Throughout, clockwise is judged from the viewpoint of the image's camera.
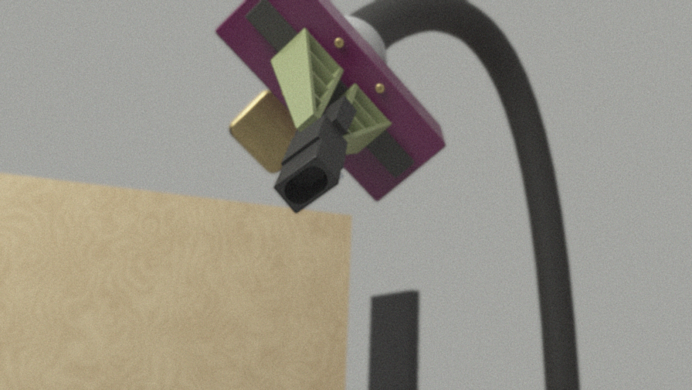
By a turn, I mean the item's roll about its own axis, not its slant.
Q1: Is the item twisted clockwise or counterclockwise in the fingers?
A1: clockwise
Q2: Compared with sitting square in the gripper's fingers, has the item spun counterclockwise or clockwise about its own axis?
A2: clockwise
